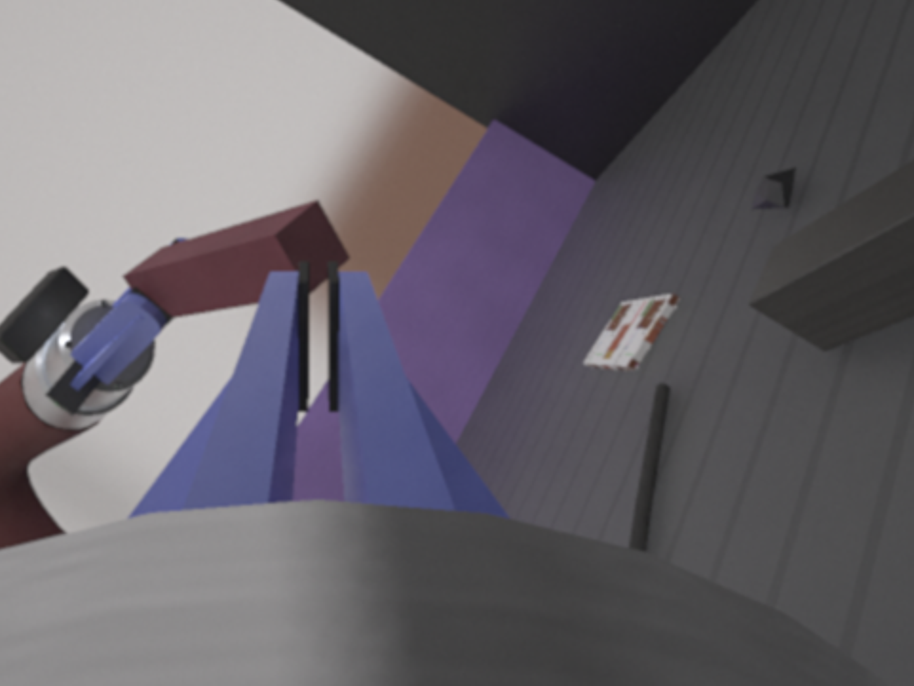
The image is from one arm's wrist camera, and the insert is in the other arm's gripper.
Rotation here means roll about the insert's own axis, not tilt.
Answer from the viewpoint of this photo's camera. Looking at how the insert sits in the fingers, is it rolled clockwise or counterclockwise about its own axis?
Clockwise
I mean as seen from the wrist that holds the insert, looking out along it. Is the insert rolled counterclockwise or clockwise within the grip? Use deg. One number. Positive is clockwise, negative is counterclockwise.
-12
